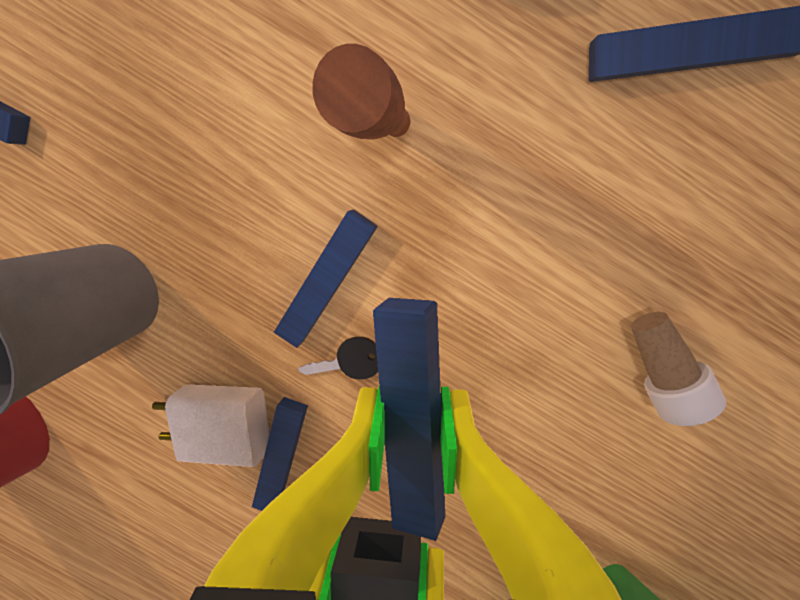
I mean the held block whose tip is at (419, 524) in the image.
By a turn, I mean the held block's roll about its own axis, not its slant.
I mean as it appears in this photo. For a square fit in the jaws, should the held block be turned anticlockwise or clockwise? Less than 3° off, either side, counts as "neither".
Anticlockwise
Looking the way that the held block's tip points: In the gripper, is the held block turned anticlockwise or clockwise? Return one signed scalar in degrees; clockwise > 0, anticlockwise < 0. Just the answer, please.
20
